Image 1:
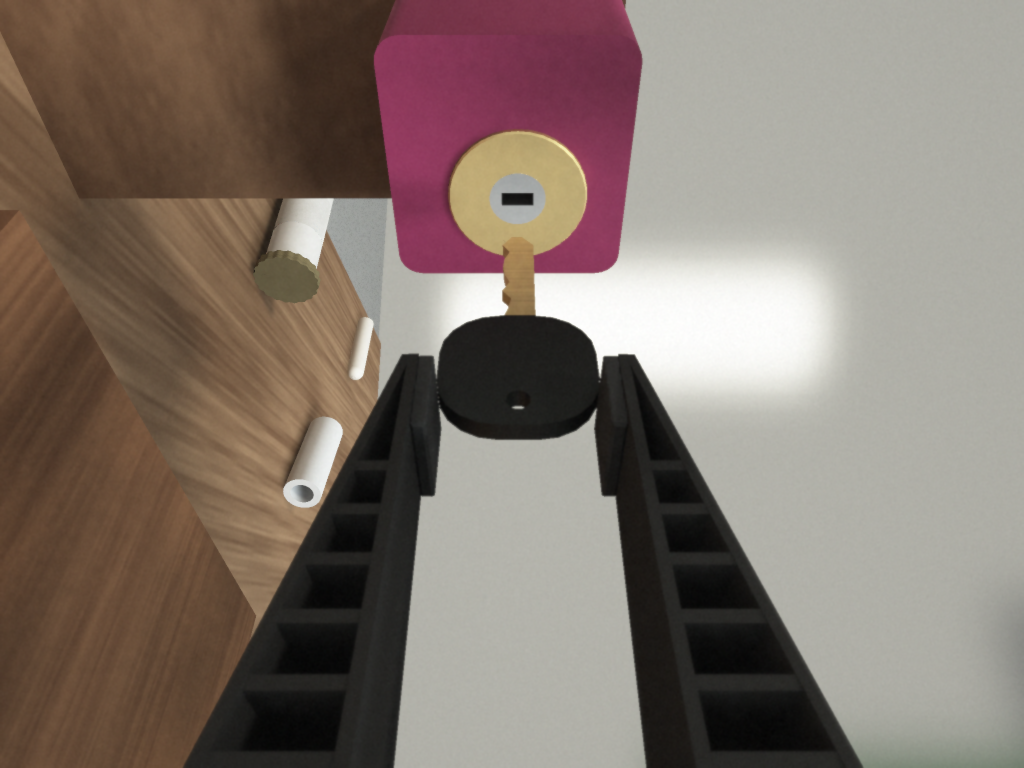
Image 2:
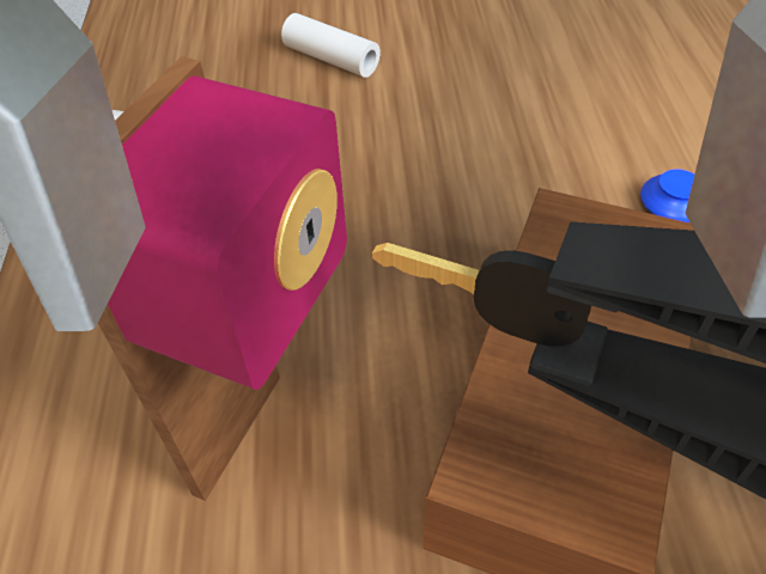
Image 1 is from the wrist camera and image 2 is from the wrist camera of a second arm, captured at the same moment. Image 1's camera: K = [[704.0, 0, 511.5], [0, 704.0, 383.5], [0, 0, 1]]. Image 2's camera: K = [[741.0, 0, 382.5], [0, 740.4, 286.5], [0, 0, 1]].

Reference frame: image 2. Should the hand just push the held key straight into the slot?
Yes. It's lined up and straight, so push it straight in.
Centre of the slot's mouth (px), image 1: [517, 199]
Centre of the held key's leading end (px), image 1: [516, 242]
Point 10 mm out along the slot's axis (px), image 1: [517, 223]
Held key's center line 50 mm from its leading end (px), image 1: [518, 419]
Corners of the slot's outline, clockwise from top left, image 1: [501, 193], [533, 193], [533, 205], [501, 205]
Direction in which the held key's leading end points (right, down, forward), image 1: [0.00, -0.69, 0.72]
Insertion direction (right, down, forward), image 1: [0.00, -0.69, 0.72]
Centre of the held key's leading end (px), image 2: [374, 251]
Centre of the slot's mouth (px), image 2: [310, 231]
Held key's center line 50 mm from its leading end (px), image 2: [576, 313]
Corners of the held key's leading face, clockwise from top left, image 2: [376, 245], [376, 251], [372, 258], [372, 252]
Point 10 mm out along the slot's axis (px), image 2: [346, 242]
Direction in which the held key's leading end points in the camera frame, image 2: [-0.92, -0.29, 0.27]
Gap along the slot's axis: 17.6 mm
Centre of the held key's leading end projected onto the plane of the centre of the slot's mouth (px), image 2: [310, 232]
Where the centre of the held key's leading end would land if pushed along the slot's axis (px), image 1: [516, 199]
